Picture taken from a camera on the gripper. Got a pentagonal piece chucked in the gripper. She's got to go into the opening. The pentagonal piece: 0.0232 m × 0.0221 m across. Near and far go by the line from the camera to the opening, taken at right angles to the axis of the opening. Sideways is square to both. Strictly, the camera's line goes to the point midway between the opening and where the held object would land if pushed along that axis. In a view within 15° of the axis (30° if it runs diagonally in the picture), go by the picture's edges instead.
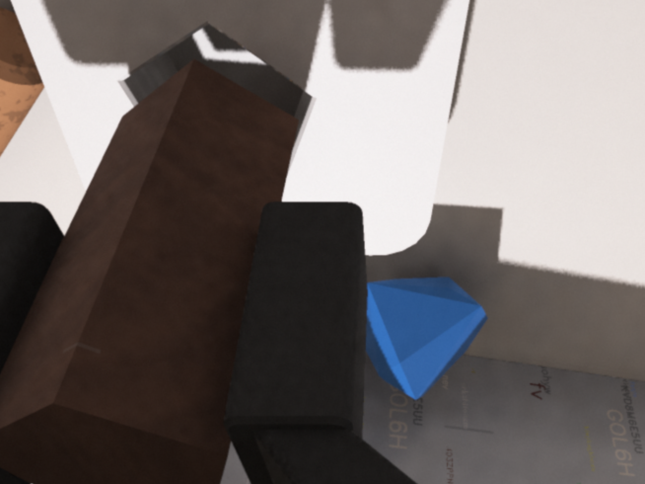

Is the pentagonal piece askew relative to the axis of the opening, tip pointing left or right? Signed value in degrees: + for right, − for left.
1
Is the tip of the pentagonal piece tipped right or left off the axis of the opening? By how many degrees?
1 deg right
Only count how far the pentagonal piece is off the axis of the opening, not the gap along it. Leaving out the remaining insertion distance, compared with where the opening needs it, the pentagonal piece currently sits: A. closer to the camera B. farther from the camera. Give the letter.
B
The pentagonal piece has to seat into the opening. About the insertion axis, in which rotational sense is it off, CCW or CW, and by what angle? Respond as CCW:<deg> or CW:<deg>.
CCW:5
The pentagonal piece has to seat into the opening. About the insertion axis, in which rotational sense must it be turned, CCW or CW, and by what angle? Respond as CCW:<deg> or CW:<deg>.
CW:5
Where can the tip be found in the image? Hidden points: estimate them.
(216, 141)
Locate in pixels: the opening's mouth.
(221, 116)
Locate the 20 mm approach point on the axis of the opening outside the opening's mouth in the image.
(191, 220)
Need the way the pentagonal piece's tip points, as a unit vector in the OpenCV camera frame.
[0.04, -0.79, 0.61]
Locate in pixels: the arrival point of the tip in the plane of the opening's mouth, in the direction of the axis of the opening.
(221, 125)
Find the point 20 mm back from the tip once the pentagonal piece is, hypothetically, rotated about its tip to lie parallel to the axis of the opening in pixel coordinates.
(184, 251)
